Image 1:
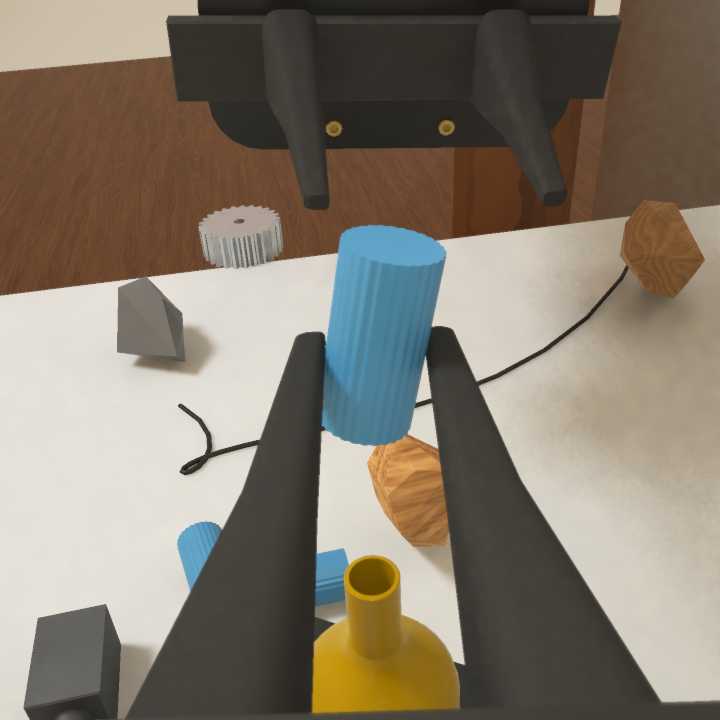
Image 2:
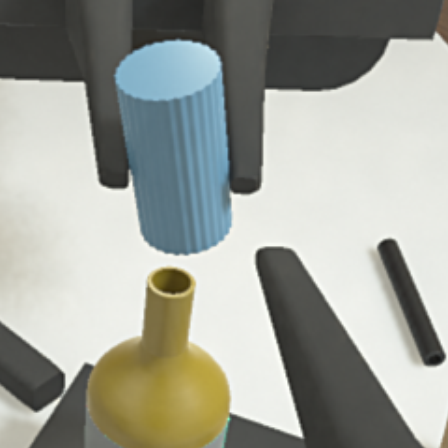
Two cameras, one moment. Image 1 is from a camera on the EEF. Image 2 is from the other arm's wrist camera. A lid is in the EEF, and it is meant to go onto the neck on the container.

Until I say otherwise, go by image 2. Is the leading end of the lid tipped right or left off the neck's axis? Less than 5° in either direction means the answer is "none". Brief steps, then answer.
Leading end at [185, 223]
30 mm back along its center line: [168, 80]
If it were straight, that would be at [204, 70]
The difference has a component of 33.9 px left
At about 6.45 px/mm, that's 33.9 / 6.45 = 5.3 mm
Its back end leans asin(5.3 / 30) = 10° that way, so its leading end points right
So: right
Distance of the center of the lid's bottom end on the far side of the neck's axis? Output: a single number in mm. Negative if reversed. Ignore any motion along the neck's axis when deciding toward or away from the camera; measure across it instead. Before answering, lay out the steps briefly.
Image 2: leading end at [185, 223], neck at [171, 281]
Image 1: leading end at [364, 417], neck at [372, 576]
Let g be the gap along the axis, d the offset away from image 2's camera, and s the offset to the right in image 2
s ≈ 1.5 mm
In image 2 it looks 10.4 mm out along the axis: 0.77 g + 0.64 d = 10.4
In image 1 it looks 26.4 mm out along the axis: 0.64 g - 0.77 d + 0.1 s = 26.4
Solving: g = 24.7 mm, d = -13.5 mm
So: -13.5
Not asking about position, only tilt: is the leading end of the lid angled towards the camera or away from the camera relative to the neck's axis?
away
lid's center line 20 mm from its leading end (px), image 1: [381, 314]
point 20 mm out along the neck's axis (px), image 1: [367, 494]
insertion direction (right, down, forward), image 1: [0.05, 0.82, 0.56]
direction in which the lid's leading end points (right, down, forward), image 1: [-0.13, 0.86, 0.49]
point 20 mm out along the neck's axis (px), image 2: [180, 201]
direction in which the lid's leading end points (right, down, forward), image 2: [0.18, 0.69, 0.70]
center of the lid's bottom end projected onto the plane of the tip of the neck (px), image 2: [173, 326]
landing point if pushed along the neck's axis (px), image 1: [369, 519]
